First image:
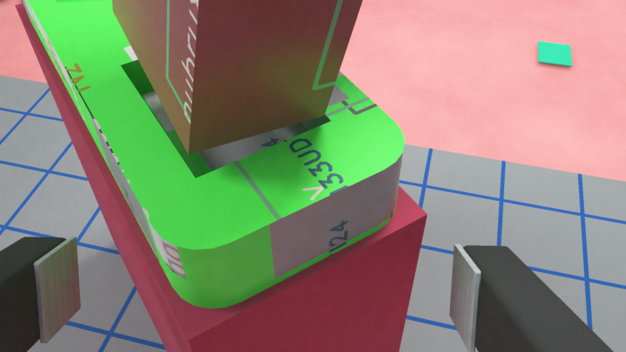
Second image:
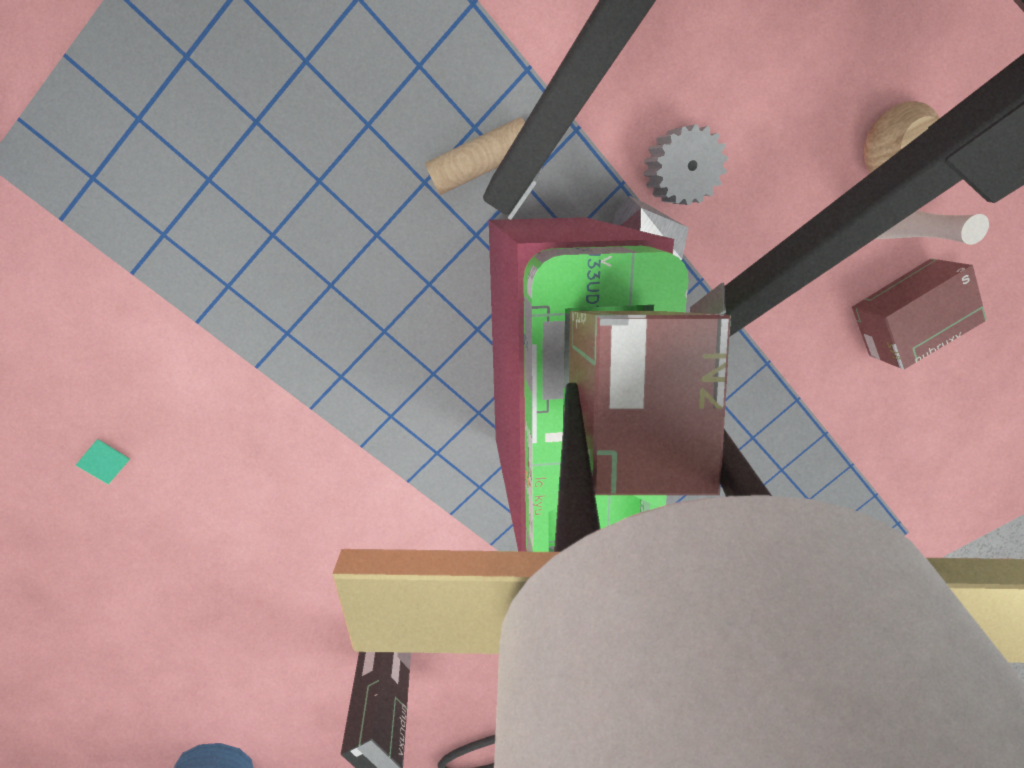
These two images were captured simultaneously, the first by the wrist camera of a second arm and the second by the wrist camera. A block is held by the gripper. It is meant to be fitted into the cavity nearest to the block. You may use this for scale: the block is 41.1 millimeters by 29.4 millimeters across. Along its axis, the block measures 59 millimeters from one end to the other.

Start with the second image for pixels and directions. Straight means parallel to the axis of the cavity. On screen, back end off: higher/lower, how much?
Higher, 12°
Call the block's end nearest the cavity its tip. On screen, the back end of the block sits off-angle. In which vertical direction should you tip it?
Down
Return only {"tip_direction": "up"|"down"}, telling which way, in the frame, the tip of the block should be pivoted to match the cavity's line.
{"tip_direction": "up"}
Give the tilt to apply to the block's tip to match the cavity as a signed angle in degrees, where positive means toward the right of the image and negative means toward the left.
-7°
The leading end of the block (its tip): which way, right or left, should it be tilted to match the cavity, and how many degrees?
Left, 7°
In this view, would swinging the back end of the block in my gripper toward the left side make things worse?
Yes
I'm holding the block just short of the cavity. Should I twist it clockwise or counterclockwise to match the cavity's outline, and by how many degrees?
Counterclockwise, 2 degrees.
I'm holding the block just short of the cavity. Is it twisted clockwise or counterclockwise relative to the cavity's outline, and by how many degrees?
Clockwise, 2 degrees.
